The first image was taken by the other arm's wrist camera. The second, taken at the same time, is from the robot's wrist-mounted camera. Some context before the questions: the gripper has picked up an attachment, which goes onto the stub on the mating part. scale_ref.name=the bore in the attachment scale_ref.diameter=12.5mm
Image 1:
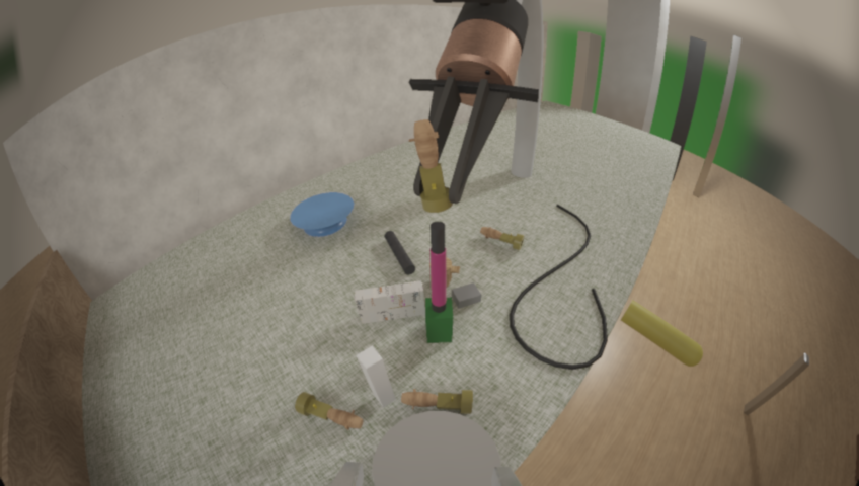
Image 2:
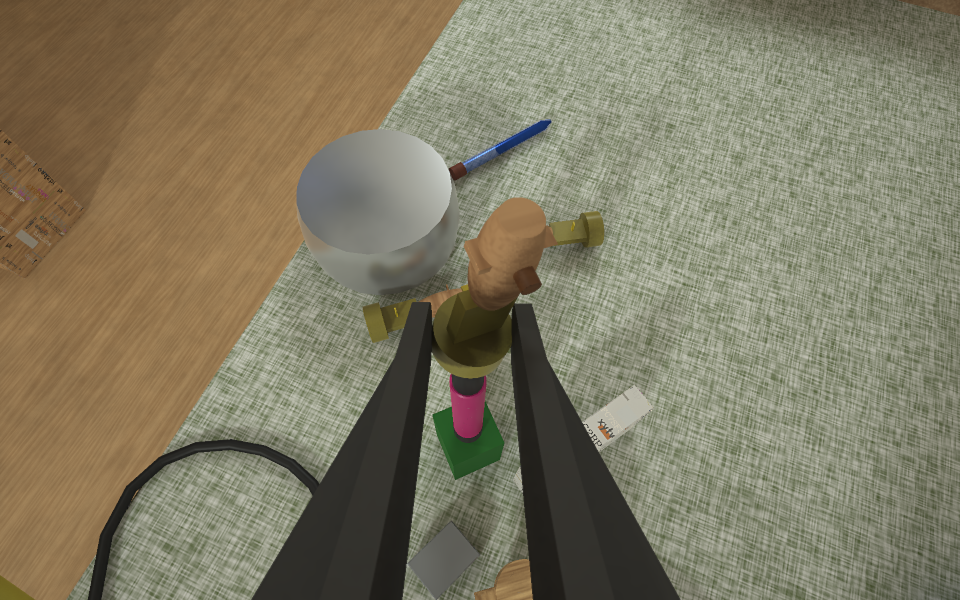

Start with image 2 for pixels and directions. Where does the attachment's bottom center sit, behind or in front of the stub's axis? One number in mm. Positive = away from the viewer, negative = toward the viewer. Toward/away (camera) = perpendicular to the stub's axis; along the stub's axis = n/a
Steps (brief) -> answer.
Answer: Image 2: bottom at (468, 341), stub at (467, 356)
Image 1: bottom at (438, 205), stub at (437, 225)
Let g be the gap along the axis, d the offset away from image 2's camera, and s the offset to the right in image 2
s ≈ 0.1 mm
In image 2 it looks 4.6 mm out along the axis: 0.35 g + 0.94 d = 4.6
In image 1 it looks 15.6 mm out along the axis: 0.81 g - 0.54 d + 0.22 s = 15.6
Solving: g = 18.0 mm, d = -1.8 mm
Answer: -1.8

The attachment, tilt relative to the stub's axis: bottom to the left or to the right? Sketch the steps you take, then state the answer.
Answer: Bottom at (468, 341)
50 mm back along its center line: (504, 258)
If it were straight, that would be at (468, 257)
The difference has a component of 36.2 px to the right
At about 4.46 px/mm, that's 36.2 / 4.46 = 8.1 mm
Its rear end leans asin(8.1 / 50) = 9° that way, so its bottom points to the left
Answer: Left
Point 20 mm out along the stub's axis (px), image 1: (437, 204)
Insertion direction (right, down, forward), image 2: [-0.01, 0.44, 0.90]
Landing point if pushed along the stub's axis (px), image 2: (468, 361)
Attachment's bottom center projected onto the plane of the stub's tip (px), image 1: (438, 224)
